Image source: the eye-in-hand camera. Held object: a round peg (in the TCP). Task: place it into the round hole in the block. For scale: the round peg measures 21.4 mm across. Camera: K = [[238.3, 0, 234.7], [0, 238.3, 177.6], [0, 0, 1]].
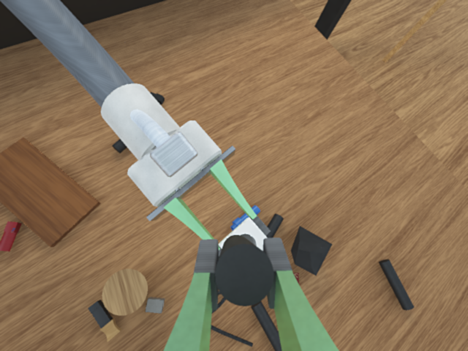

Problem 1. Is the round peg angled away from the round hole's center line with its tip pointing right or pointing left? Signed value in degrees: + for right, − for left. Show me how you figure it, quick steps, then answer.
Tip at [236, 249]
50 mm back along its center line: [239, 258]
If it were straight, that would be at [238, 258]
The difference has a component of 0.7 px right
At about 1.83 px/mm, that's 0.7 / 1.83 = 0.4 mm
Its back end leans asin(0.4 / 50) = 0° that way
Answer: 0
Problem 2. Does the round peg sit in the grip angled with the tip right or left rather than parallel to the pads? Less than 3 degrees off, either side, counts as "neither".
neither
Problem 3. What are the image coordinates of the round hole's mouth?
[245, 245]
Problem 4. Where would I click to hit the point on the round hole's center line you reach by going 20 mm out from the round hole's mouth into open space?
[246, 247]
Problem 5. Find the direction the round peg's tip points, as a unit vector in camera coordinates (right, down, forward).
[-0.03, 0.20, 0.98]
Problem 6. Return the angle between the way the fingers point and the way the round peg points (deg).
31
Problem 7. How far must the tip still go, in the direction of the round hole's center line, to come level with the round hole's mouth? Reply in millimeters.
Unclear from nearly end-on: about 52 to 78 mm. A side view would settle it.
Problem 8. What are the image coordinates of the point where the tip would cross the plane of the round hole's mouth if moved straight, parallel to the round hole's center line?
[235, 242]
